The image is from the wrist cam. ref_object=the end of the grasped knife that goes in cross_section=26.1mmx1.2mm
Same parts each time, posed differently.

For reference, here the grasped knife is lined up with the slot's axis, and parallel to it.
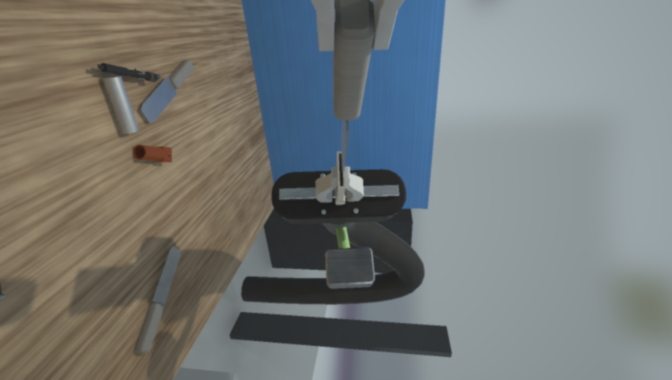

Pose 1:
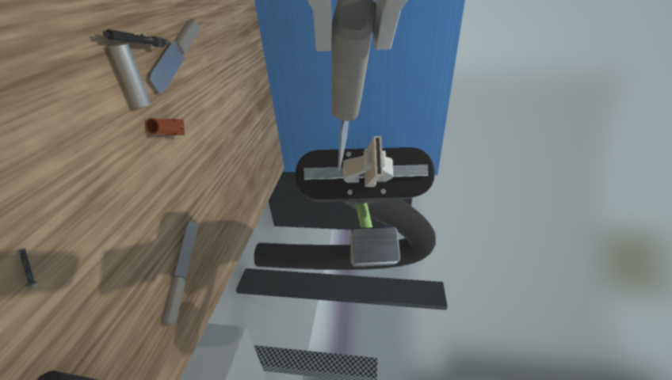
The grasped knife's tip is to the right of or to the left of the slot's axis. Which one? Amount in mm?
Left, 27.9 mm
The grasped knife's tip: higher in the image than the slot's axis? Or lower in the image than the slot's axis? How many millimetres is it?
Lower, 4.2 mm
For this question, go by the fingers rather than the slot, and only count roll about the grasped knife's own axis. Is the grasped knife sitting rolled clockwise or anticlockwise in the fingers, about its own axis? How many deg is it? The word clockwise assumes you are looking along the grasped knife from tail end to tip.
Clockwise, 14°
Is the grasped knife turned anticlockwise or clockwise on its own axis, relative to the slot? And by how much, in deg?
Clockwise, 14°
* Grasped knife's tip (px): (342, 157)
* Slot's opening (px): (378, 155)
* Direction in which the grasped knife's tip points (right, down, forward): [-0.01, 0.24, 0.97]

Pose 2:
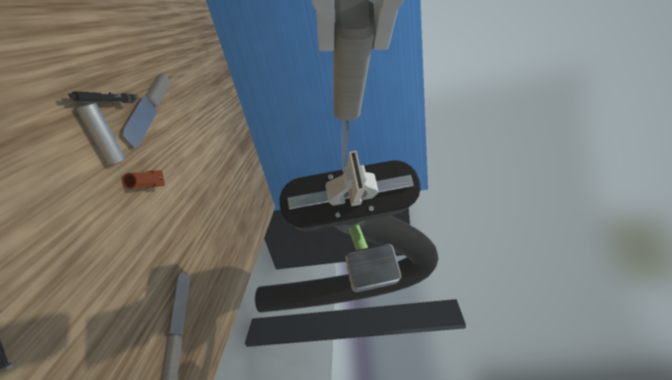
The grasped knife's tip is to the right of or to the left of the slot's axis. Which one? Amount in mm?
Left, 12.1 mm
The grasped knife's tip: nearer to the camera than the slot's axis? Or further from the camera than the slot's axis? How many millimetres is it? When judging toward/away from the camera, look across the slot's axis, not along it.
Further, 4.4 mm
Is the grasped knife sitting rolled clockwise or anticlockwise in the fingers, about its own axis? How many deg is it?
0°
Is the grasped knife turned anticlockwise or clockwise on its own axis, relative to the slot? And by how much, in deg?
Clockwise, 9°
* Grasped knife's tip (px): (342, 157)
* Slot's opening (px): (356, 170)
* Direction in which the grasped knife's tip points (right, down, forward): [-0.01, 0.24, 0.97]

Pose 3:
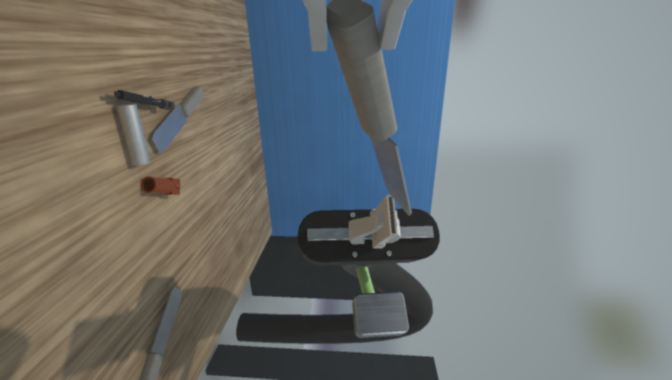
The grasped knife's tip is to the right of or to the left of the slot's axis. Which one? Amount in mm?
Left, 2.3 mm
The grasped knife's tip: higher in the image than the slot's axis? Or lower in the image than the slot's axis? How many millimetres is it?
Lower, 0.6 mm
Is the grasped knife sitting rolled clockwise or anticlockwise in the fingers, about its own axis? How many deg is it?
Anticlockwise, 28°
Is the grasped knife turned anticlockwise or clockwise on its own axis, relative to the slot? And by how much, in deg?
Anticlockwise, 30°
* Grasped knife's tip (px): (399, 205)
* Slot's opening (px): (392, 214)
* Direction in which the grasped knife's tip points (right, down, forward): [0.29, 0.51, 0.81]

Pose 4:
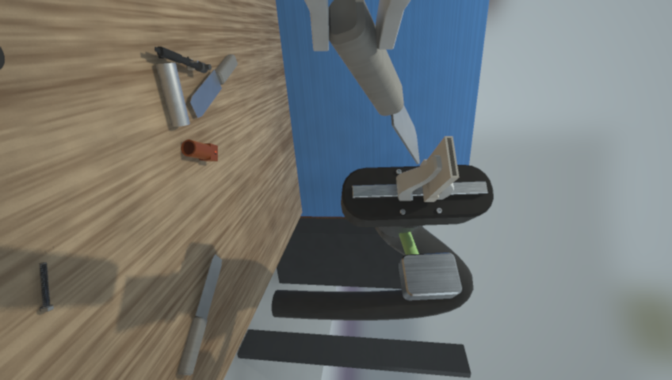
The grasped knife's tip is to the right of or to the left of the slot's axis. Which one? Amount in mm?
Left, 23.2 mm
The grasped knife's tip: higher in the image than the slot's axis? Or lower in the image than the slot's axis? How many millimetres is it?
Higher, 4.8 mm
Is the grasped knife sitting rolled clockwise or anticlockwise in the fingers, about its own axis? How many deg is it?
Anticlockwise, 1°
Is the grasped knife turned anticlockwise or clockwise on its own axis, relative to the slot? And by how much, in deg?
0°
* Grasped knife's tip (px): (417, 149)
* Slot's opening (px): (451, 156)
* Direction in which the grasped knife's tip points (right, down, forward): [0.40, 0.20, 0.89]

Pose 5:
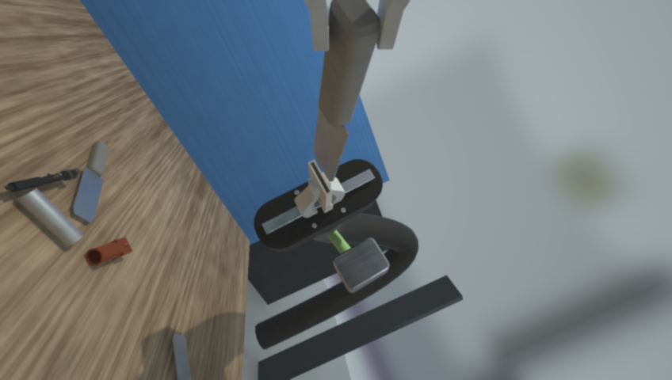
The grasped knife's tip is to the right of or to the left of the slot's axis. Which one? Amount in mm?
Right, 1.7 mm
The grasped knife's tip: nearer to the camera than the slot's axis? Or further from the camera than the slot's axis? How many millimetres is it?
Nearer, 2.1 mm
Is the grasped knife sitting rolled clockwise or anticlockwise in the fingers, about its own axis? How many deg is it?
Anticlockwise, 28°
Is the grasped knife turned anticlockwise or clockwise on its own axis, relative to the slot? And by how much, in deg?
Anticlockwise, 1°
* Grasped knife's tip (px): (322, 169)
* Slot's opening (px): (320, 177)
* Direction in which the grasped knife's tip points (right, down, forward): [-0.12, 0.31, 0.94]

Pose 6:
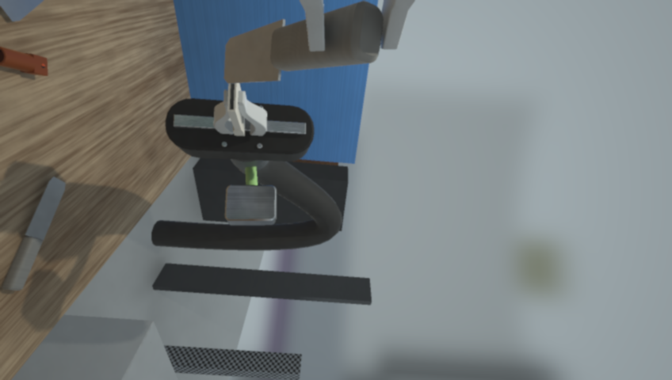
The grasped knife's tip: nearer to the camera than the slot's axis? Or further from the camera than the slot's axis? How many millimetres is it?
Further, 3.9 mm
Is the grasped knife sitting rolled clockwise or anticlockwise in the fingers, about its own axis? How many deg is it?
Clockwise, 11°
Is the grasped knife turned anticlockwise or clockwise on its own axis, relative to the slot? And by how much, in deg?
Anticlockwise, 1°
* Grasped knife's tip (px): (225, 62)
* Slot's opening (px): (232, 91)
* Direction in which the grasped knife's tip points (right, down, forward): [-0.61, -0.24, 0.76]

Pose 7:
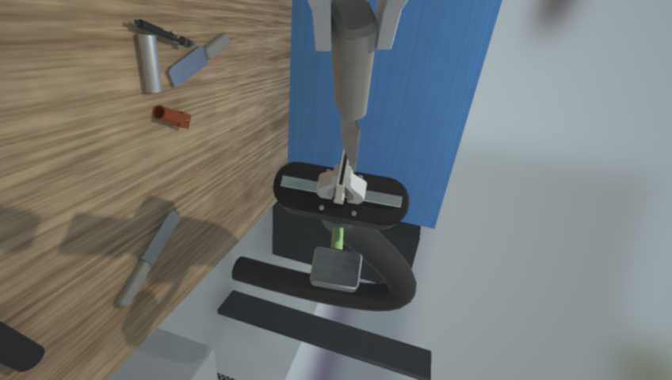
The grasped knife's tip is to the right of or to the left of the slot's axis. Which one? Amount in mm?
Right, 2.7 mm
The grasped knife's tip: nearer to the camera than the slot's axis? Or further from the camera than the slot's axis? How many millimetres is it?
Nearer, 0.1 mm
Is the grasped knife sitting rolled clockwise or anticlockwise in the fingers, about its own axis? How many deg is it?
Anticlockwise, 17°
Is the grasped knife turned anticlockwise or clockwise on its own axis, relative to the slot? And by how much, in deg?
Anticlockwise, 29°
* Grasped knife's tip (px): (348, 158)
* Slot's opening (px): (343, 167)
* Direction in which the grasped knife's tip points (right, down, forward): [0.03, 0.24, 0.97]
